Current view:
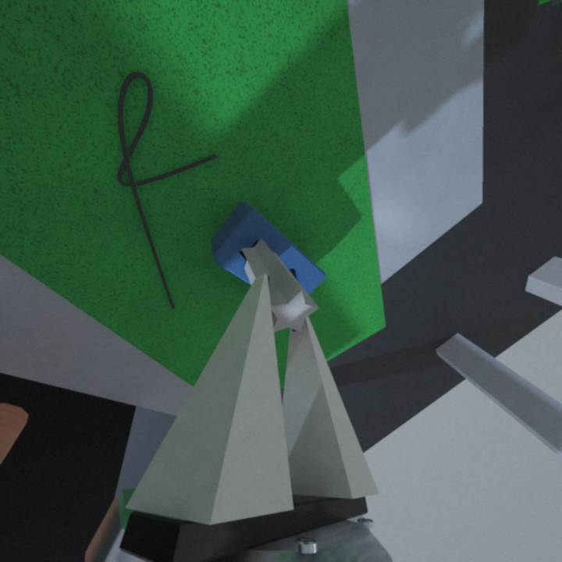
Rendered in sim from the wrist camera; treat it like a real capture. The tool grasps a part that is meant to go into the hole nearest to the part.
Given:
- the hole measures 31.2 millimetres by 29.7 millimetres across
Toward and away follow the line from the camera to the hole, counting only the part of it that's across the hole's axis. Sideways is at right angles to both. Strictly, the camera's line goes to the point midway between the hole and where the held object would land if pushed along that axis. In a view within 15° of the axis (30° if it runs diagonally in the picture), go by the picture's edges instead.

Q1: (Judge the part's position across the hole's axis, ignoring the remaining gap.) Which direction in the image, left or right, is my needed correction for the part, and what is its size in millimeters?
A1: Left, 2.1 mm
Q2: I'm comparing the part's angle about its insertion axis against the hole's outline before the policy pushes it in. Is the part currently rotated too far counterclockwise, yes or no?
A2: No.
